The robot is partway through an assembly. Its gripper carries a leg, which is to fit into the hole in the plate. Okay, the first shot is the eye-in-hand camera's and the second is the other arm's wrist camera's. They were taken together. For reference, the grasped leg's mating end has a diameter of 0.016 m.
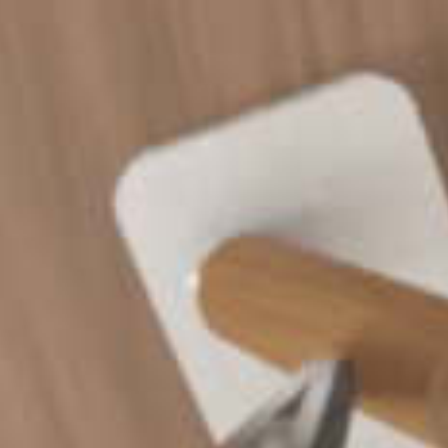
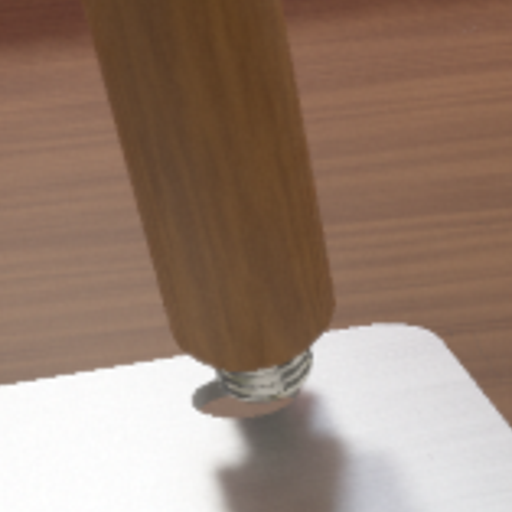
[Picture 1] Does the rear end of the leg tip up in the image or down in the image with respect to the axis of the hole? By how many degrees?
Up, 1°
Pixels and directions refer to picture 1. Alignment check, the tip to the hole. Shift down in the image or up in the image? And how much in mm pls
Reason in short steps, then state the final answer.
Tip at (221, 276), hole at (235, 285)
Gap along the axis ≈ 3.4 mm
Pushed straight in, it lands at (221, 272)
Its miss has a component of 13.2 px up in the image
Scale that way ≈ 4.27 px/mm
Offset = 13.2 / 4.27 = 3.1 mm
So: Down, 3.1 mm
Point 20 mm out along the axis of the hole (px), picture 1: (235, 310)
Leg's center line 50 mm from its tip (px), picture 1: (340, 328)
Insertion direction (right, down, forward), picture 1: [-0.18, -0.18, 0.97]
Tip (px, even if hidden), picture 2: (264, 365)
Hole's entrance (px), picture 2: (244, 394)
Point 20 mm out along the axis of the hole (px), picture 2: (229, 273)
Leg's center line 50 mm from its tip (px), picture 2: (210, 123)
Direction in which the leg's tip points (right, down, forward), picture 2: [0.16, 0.67, 0.73]
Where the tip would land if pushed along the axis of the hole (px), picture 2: (266, 385)
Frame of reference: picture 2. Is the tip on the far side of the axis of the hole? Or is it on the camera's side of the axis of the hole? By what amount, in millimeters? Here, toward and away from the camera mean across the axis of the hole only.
Far side, 2.3 mm
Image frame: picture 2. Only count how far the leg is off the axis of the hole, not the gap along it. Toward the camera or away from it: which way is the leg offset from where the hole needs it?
Away
